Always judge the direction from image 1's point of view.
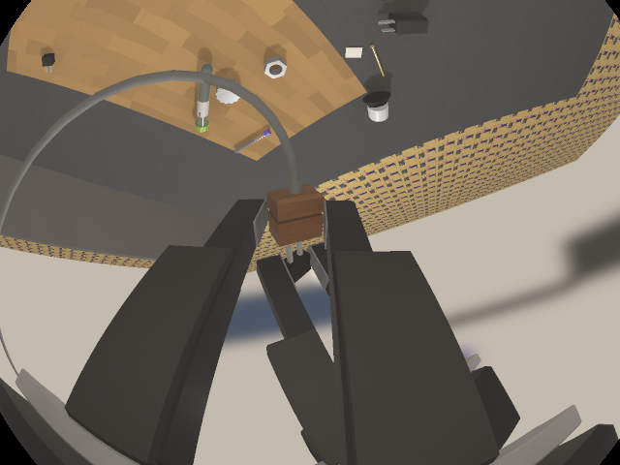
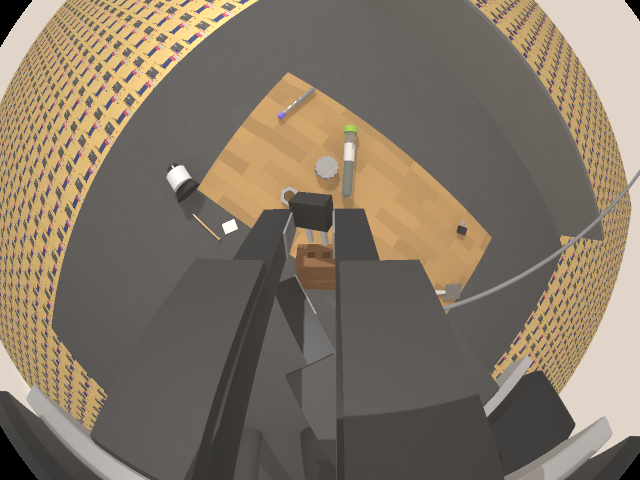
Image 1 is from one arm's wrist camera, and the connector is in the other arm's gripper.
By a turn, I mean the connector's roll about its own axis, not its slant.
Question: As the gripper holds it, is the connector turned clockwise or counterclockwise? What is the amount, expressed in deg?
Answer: 22 deg counterclockwise
